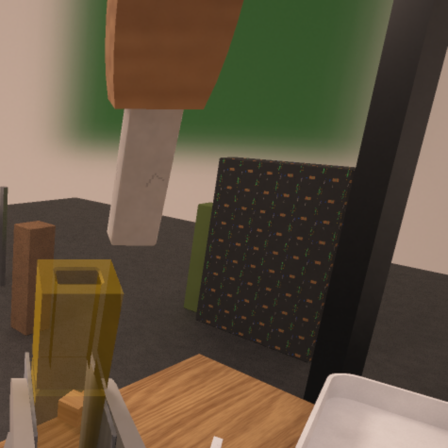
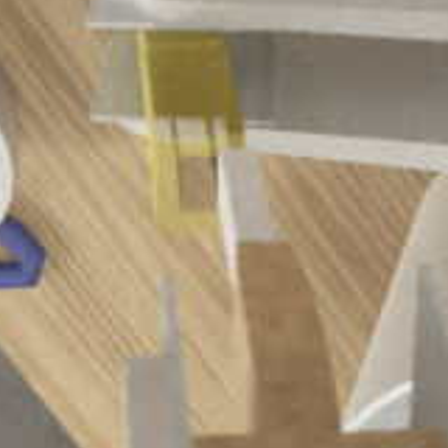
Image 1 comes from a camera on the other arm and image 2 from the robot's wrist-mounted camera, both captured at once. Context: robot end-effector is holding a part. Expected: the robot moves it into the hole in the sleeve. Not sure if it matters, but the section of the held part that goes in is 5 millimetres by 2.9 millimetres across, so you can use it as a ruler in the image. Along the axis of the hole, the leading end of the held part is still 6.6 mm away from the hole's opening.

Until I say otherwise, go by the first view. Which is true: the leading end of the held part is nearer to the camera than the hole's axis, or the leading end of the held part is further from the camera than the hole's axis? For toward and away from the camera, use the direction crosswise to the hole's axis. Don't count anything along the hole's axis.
Nearer

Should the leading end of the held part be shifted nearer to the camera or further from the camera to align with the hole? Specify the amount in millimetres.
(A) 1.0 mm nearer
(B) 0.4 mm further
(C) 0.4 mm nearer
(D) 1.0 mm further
D

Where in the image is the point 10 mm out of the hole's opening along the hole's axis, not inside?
(86, 203)

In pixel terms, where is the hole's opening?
(78, 275)

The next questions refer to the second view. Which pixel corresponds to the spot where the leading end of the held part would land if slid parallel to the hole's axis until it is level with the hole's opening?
(228, 132)

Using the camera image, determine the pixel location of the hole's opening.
(200, 186)

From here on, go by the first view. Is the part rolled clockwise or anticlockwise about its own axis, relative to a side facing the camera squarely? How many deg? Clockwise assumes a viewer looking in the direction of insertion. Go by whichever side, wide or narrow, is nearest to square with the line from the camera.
17° anticlockwise

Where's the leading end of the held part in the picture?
(130, 239)

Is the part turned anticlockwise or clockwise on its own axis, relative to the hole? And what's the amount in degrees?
1° clockwise

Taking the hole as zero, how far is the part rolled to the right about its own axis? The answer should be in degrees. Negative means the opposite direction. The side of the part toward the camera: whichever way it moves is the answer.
-1

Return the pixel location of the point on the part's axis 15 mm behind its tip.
(153, 106)

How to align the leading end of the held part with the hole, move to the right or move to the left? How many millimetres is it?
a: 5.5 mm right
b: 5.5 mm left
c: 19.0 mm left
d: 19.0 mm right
b

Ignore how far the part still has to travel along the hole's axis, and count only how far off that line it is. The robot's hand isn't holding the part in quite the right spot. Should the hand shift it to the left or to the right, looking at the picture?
It should shift it to the left.

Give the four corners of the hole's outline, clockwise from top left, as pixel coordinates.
(55, 268), (97, 268), (102, 283), (58, 283)

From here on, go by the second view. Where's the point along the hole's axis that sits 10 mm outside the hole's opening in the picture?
(211, 254)

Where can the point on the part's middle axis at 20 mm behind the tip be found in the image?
(268, 334)

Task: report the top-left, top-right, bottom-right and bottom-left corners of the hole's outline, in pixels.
(180, 159), (220, 157), (220, 212), (181, 214)

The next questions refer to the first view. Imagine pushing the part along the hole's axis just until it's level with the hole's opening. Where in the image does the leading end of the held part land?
(122, 286)

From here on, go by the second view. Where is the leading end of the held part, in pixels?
(236, 174)

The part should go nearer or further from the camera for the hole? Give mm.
Further, 4.7 mm.
